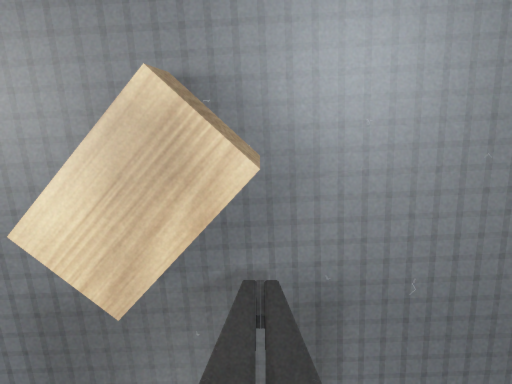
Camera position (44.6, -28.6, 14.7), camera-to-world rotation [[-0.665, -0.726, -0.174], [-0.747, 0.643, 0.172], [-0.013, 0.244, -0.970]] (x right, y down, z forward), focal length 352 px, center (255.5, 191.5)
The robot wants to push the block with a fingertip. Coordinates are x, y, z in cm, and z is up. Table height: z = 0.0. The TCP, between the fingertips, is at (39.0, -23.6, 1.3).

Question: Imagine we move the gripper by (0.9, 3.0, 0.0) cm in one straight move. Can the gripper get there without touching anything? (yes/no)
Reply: yes
